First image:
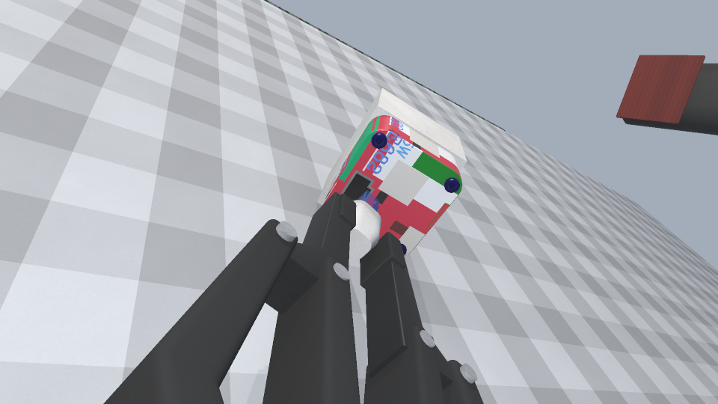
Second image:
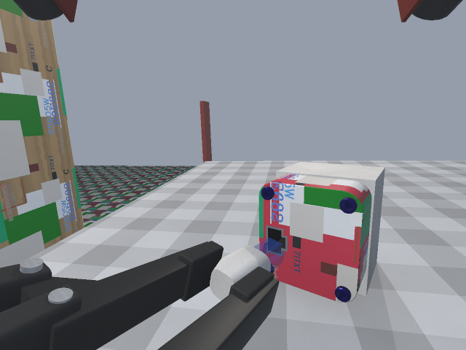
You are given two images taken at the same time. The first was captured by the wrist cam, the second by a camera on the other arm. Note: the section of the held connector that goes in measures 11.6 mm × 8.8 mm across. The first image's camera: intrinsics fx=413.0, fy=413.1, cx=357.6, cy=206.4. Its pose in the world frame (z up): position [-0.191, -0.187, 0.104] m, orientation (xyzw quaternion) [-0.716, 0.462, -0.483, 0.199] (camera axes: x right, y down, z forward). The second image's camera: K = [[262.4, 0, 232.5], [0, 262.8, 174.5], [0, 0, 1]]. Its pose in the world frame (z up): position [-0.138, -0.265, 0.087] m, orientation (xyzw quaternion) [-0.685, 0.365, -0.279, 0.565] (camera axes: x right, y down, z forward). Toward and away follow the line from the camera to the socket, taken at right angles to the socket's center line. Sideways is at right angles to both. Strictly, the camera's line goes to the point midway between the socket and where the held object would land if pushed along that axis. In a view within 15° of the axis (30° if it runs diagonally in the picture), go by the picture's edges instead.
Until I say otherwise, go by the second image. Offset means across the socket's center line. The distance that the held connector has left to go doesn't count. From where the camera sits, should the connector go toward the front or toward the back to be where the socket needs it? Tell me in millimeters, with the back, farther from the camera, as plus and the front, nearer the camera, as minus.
+3.2 mm
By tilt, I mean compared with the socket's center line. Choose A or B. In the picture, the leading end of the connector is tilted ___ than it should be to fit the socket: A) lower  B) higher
A
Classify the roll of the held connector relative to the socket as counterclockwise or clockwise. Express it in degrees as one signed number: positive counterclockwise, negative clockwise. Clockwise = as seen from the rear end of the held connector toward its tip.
-11
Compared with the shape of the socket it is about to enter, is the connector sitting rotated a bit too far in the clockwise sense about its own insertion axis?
Yes
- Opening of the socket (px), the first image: (356, 188)
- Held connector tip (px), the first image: (363, 204)
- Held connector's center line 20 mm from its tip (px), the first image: (358, 224)
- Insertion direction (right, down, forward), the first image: [0.11, -0.47, 0.88]
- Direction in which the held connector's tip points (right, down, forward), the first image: [0.11, -0.39, 0.91]
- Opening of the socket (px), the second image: (274, 240)
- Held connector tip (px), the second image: (273, 251)
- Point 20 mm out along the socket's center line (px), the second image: (253, 258)
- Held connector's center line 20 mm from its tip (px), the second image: (247, 268)
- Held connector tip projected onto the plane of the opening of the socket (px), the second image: (283, 242)
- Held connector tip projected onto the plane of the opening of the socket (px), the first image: (366, 193)
